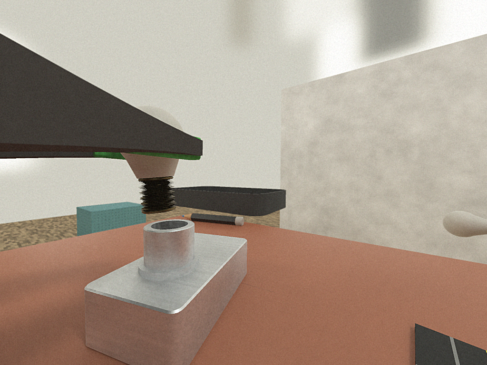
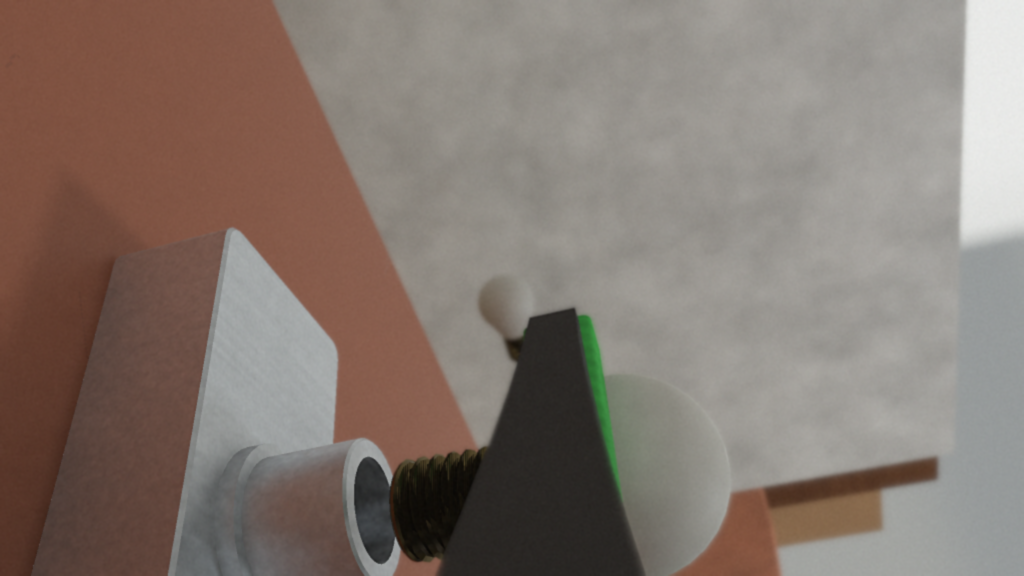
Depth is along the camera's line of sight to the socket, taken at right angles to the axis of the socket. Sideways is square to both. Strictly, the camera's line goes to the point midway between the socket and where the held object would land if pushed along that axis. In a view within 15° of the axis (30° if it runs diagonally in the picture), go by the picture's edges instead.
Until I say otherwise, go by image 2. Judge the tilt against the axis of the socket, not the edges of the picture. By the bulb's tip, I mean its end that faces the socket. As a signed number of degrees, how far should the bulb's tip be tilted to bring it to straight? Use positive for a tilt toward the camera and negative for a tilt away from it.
+5°

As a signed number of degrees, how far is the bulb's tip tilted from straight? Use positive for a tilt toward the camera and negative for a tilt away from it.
-5°

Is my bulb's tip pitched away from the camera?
Yes.

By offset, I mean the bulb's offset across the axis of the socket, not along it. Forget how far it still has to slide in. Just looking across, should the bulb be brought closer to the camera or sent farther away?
farther away

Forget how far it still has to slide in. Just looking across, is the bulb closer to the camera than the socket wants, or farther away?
closer

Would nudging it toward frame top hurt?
No

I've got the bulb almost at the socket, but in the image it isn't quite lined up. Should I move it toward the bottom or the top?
top

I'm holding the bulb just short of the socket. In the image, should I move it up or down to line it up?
up
